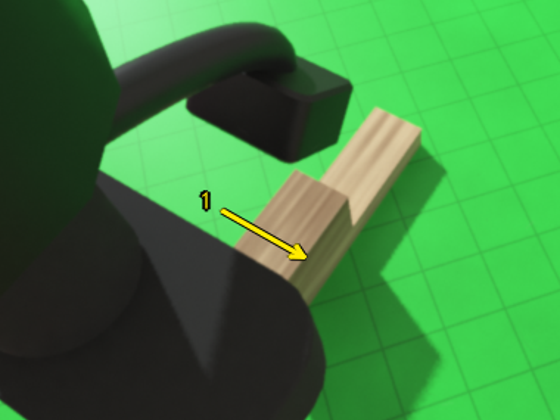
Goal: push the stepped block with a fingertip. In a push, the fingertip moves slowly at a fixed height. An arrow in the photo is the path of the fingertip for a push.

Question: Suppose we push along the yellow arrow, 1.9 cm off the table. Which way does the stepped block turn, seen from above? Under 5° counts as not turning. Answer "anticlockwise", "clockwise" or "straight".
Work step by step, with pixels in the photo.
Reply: The push goes from (222, 211) to (303, 257).
In the photo, it goes mostly right.
The center of mass is at (316, 225).
The push's line passes below the center of mass.
Pushing right, below the center of mass, turns it counterclockwise.
Answer: anticlockwise
